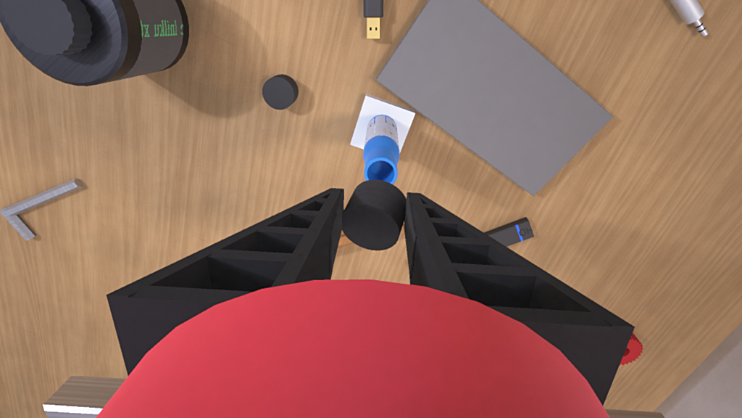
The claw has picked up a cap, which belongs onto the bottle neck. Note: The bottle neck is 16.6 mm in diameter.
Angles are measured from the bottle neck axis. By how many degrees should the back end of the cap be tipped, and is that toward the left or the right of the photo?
14°, toward the right.
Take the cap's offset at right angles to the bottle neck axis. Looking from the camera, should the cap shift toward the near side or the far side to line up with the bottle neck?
Far side
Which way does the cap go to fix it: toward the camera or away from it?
Away from the camera, 6.9 mm.
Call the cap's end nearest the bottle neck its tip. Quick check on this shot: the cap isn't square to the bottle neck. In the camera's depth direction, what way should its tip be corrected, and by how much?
Away from the camera, 15°
